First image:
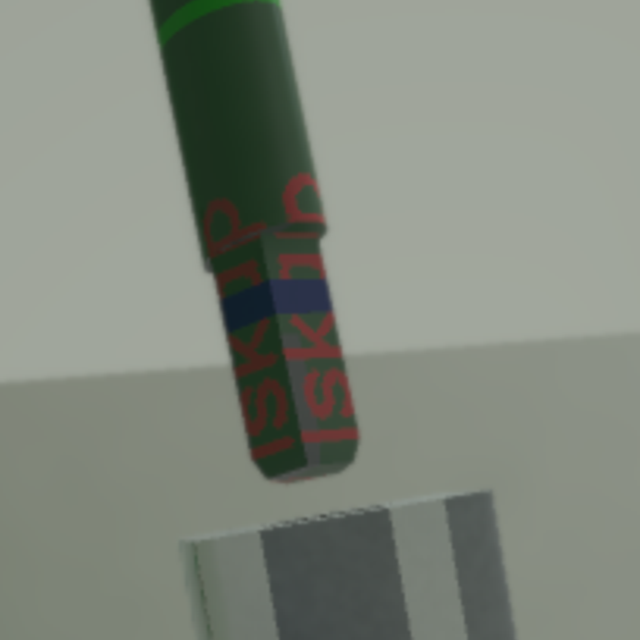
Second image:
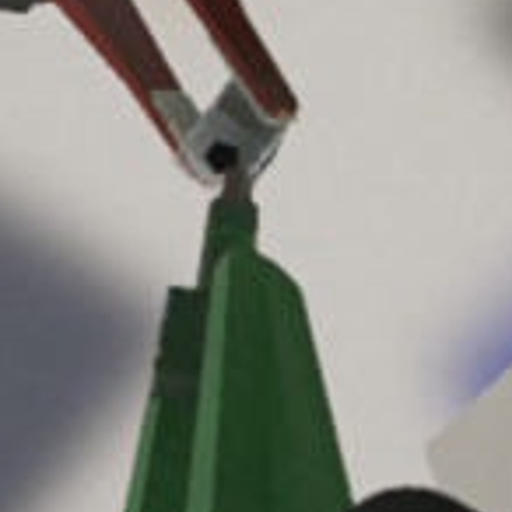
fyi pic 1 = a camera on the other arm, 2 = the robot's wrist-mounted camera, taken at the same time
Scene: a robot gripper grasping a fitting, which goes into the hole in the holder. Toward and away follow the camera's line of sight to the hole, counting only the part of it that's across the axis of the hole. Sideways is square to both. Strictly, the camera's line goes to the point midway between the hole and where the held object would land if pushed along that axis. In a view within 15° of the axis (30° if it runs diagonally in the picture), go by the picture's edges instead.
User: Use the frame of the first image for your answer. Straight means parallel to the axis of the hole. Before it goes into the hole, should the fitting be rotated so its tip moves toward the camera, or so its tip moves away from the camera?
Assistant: It should be rotated so its tip moves away from the camera.

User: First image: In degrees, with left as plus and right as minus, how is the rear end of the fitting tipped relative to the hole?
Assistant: +1.7°

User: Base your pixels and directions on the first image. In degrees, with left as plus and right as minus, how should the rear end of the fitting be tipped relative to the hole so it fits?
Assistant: -1.7°

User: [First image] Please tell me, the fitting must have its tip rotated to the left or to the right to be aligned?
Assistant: To the left.

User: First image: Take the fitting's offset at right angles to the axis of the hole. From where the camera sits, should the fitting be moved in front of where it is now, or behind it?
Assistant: in front

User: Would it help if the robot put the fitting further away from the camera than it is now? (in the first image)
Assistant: No
